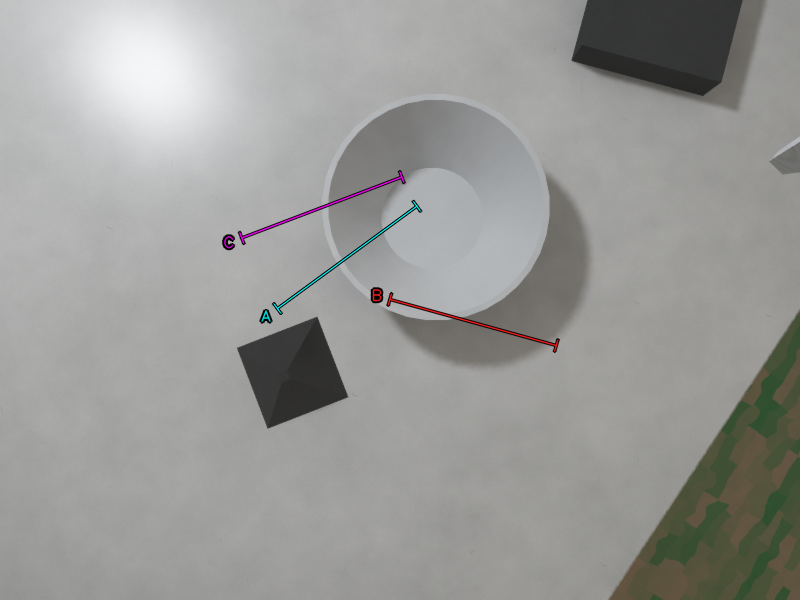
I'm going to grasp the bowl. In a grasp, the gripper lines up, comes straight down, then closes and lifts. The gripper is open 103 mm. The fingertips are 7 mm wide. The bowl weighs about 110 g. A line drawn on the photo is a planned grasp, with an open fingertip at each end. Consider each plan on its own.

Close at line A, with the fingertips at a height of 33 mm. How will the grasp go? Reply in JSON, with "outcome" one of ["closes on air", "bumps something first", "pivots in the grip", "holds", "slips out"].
{"outcome": "pivots in the grip"}

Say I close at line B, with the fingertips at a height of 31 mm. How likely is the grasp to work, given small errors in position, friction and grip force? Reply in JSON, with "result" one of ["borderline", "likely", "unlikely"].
{"result": "unlikely"}
